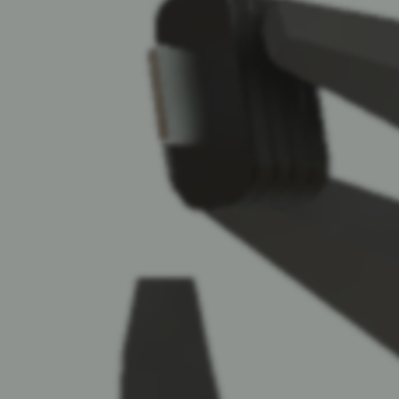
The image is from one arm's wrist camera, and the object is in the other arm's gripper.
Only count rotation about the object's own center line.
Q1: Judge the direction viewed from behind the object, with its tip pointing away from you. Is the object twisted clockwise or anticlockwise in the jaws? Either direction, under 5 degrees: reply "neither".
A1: Anticlockwise

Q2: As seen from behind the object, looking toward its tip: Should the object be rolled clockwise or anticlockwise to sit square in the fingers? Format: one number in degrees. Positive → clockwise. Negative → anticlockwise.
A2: +29.8

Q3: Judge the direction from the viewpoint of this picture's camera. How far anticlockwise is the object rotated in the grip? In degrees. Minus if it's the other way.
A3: -29.8
